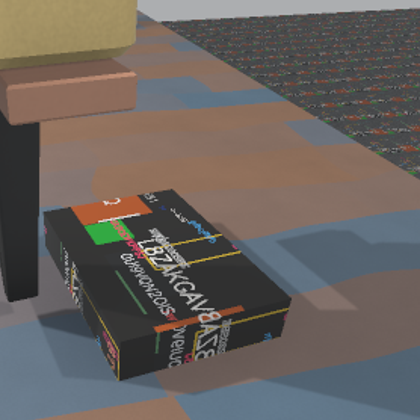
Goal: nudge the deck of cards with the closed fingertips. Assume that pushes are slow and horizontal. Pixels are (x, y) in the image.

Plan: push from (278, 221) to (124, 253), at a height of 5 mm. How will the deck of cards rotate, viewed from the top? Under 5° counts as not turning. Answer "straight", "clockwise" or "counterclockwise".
counterclockwise
